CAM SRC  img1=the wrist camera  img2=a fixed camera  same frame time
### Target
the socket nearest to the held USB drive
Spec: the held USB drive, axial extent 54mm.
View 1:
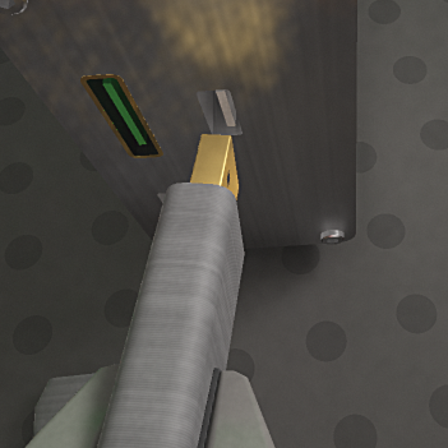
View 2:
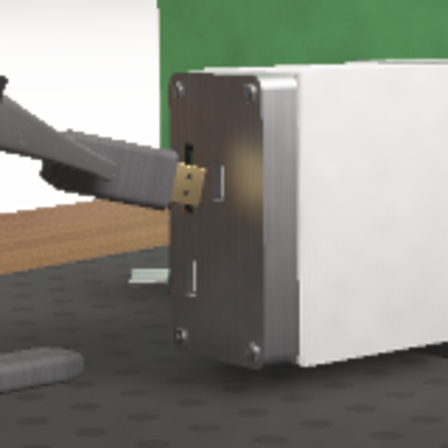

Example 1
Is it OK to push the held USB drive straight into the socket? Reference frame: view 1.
Not yet. Swing the held USB drive's tail end 8 degrees right and 12 degrees farther from the camera, pivoting on its leading end. Twist it 3 degrees counterclockwise, as seen from its tail end. Shift the held USB drive 1 mm closer to the camera. Then push it straight in.
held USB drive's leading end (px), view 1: [221, 161]
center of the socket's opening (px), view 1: [220, 114]
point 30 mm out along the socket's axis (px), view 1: [217, 295]
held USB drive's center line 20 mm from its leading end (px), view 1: [198, 269]
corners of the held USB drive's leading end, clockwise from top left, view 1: [201, 132], [231, 134], [239, 187], [211, 185]
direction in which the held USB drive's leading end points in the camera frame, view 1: [0.06, -0.80, 0.59]
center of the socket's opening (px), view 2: [218, 181]
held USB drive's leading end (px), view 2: [198, 187]
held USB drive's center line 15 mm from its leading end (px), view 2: [158, 178]
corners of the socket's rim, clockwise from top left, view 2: [213, 161], [223, 162], [224, 202], [213, 201]
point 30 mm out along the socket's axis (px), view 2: [141, 188]
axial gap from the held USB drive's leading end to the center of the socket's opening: 8 mm
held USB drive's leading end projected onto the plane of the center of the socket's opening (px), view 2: [218, 185]
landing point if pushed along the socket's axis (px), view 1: [221, 118]
